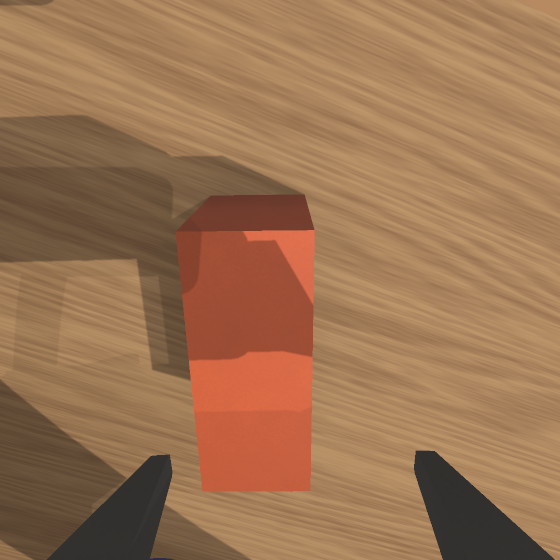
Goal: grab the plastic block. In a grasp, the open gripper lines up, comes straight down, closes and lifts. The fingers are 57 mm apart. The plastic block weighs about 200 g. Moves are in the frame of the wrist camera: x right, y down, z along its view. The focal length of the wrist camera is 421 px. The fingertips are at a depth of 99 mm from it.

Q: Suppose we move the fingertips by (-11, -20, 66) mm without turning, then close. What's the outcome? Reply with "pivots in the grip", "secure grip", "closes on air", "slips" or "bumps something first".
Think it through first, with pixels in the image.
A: Open fingertips: (187, 339) and (333, 336)
Their height above the table: 28 mm
Way in: clear.
The fingers overlap it by 33 mm from their tips.
Width at the pads: 37 mm
Once gripped, the pads press on it head-on.
Weight: about 200 g
Center of mass: (257, 332), 4 mm horizontally from the middle of where it's gripped
The pads can hold that.
Answer: secure grip

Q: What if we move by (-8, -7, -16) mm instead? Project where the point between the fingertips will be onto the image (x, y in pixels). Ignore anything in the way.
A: (251, 459)

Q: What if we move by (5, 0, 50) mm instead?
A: (301, 400)
